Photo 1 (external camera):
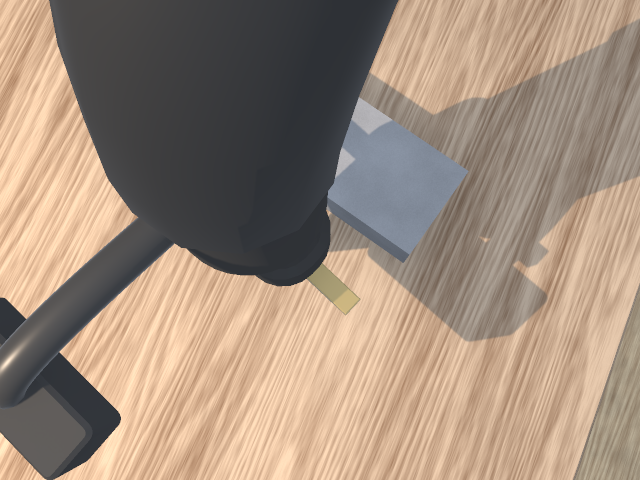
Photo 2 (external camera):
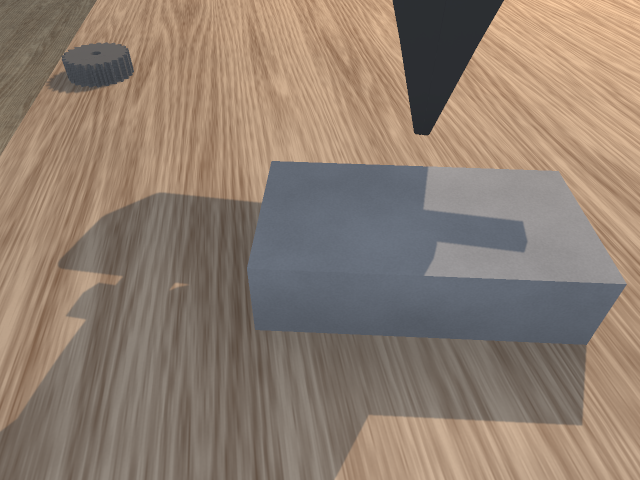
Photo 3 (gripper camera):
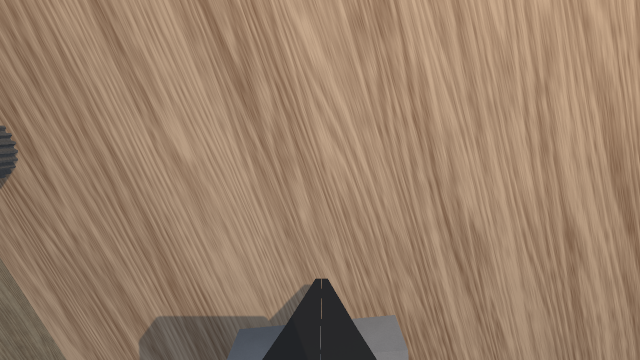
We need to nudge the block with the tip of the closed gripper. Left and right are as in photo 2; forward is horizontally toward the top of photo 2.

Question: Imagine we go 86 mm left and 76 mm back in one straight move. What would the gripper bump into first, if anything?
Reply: The block
